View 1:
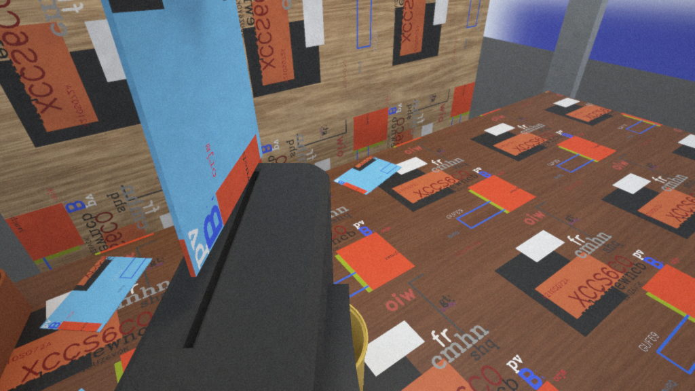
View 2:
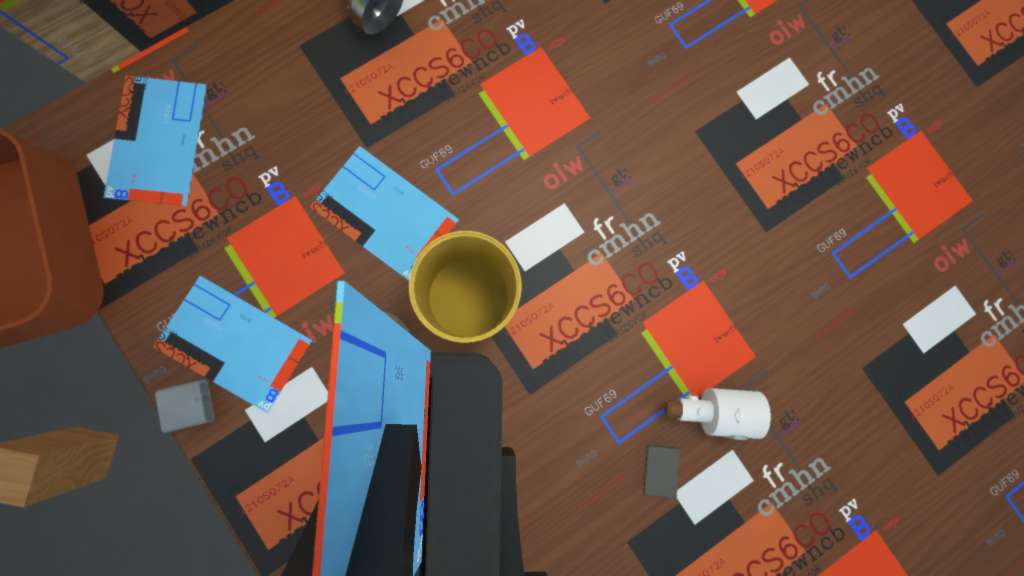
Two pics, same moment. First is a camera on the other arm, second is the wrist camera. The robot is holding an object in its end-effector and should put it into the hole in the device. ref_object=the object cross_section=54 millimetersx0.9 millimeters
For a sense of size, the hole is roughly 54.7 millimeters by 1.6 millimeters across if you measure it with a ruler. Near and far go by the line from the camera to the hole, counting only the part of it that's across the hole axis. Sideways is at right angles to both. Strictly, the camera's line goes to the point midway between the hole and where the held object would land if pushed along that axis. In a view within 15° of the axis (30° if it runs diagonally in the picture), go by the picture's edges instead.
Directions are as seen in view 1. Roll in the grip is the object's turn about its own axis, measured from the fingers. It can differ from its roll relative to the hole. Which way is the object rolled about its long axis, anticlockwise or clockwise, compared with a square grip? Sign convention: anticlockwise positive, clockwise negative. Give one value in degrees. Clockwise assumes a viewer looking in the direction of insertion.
0

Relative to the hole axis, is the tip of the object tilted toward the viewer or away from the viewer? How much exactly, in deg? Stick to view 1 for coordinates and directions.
7° toward

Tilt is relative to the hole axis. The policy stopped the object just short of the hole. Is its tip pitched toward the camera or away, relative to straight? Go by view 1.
Its tip is pitched toward the camera.

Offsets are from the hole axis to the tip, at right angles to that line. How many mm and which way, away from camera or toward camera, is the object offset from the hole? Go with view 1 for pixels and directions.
7.5 mm away from the camera.

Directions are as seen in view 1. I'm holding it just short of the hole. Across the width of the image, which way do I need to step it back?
To the left.

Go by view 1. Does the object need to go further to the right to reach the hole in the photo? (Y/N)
N
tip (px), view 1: (236, 200)
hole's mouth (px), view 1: (231, 233)
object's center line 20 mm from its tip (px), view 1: (218, 116)
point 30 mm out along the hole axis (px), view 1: (200, 104)
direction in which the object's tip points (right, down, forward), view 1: [0.05, 0.88, 0.47]
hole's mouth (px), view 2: (425, 479)
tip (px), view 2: (424, 451)
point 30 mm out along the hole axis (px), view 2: (413, 513)
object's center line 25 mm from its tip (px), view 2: (409, 460)
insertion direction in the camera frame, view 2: [-0.07, 0.11, 0.99]
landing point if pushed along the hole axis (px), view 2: (425, 449)
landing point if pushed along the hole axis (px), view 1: (239, 211)
